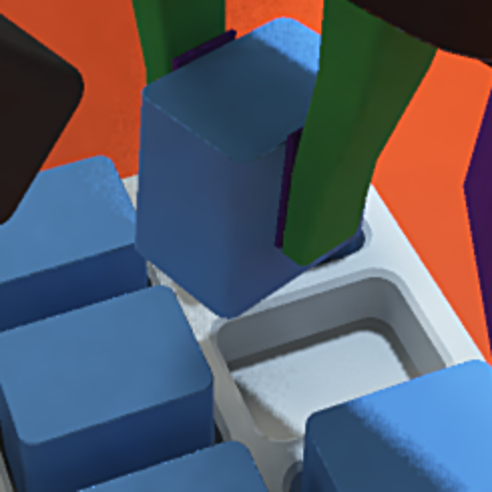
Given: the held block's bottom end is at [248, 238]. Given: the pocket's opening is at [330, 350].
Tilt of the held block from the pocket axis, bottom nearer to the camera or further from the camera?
Nearer
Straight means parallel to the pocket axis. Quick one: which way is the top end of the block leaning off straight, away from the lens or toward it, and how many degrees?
Away from the lens, 7°
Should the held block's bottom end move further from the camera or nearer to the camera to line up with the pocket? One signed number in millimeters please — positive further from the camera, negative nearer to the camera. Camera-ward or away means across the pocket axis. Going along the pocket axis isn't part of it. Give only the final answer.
3.7
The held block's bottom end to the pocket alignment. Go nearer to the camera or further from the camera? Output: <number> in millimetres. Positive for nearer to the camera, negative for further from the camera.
-3.7
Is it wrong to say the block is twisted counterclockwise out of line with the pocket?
No
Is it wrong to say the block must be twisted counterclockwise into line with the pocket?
Yes
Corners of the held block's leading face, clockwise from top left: [127, 245], [268, 161], [368, 231], [226, 325]
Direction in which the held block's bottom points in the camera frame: [-0.04, 0.82, 0.57]
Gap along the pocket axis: 37.5 mm
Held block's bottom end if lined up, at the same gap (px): [341, 230]
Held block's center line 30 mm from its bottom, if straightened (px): [252, 125]
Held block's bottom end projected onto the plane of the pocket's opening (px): [245, 358]
